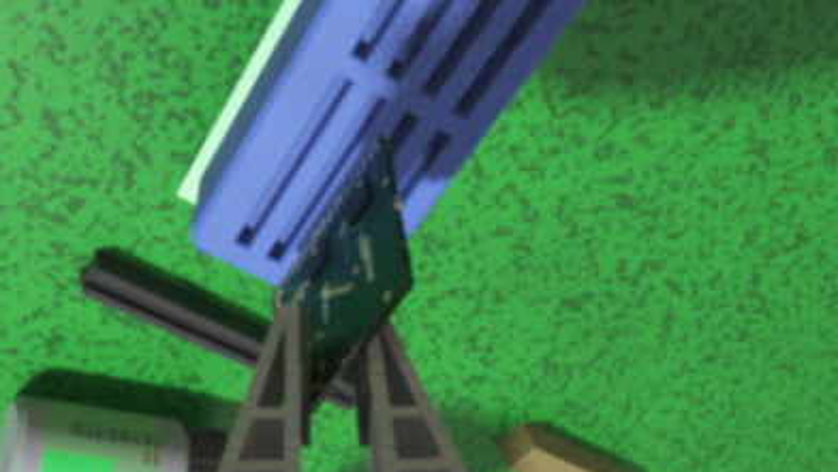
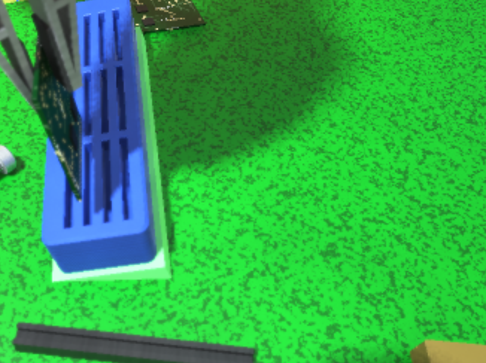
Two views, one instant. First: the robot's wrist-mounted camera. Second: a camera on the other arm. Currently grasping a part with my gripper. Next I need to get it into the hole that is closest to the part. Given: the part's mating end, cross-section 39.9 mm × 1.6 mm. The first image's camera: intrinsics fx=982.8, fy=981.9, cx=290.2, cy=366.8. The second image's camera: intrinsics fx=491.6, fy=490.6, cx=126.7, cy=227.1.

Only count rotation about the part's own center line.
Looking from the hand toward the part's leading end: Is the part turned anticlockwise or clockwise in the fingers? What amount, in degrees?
30.5° clockwise

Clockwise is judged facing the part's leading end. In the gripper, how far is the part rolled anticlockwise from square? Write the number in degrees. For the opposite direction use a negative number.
30.5

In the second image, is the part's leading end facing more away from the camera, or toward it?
Away

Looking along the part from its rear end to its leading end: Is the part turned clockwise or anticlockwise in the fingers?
Clockwise
